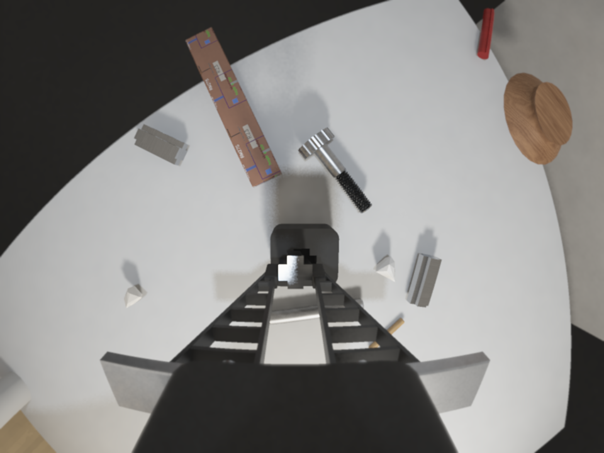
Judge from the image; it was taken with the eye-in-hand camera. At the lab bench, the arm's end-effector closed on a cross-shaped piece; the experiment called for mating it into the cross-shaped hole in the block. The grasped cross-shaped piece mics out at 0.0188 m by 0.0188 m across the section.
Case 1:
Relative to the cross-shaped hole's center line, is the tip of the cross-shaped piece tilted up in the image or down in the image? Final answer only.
Down
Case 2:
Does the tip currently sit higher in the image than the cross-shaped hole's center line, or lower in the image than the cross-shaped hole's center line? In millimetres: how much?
0 mm
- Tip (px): (293, 263)
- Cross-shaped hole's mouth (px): (301, 263)
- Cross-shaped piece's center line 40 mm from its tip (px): (295, 271)
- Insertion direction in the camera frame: [-0.02, -0.13, 0.99]
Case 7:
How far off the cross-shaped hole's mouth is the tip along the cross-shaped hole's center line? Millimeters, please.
Unclear from nearly end-on: roughly 0 to 6 mm. A side view would help.
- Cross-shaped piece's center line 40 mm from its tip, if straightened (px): (293, 281)
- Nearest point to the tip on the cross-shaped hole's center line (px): (301, 264)
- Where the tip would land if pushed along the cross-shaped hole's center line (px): (293, 263)
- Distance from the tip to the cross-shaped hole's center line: 6 mm
